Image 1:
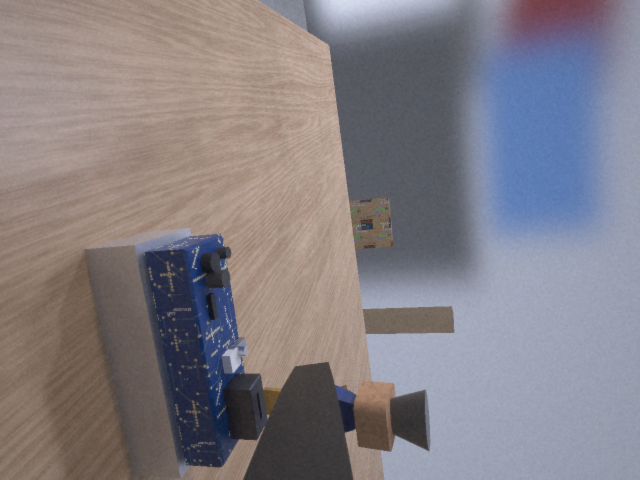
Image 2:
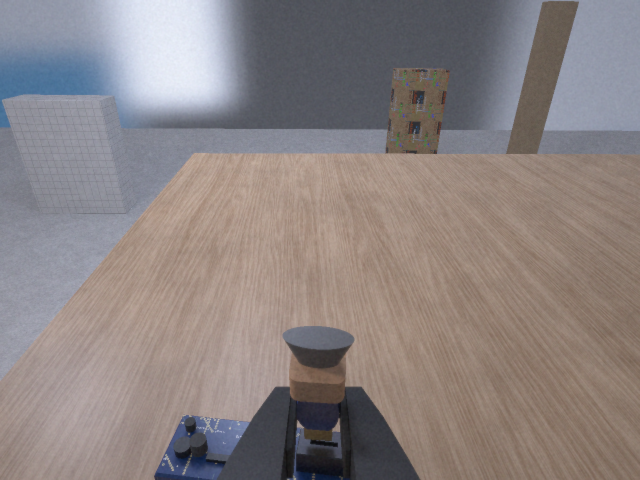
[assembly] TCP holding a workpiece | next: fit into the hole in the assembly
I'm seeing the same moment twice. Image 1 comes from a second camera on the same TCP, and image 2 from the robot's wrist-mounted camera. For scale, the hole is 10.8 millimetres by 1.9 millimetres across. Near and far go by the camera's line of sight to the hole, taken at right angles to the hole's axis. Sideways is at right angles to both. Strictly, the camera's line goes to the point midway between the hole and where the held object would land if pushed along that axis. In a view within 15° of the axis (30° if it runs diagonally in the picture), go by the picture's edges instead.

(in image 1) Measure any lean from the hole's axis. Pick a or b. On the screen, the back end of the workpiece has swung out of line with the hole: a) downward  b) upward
a
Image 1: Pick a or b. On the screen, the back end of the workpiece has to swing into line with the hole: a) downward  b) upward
b
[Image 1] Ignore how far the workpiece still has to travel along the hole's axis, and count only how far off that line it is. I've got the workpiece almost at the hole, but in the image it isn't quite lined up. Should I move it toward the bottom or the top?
bottom
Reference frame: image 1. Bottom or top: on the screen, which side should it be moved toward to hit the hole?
bottom
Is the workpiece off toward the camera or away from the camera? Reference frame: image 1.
toward the camera
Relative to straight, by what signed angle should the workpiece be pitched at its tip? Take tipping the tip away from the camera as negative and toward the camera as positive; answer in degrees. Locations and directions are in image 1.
+6.7°
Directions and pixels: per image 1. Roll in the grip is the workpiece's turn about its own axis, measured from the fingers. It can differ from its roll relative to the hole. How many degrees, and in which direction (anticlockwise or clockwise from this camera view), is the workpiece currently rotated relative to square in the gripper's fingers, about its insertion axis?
4.5°, clockwise
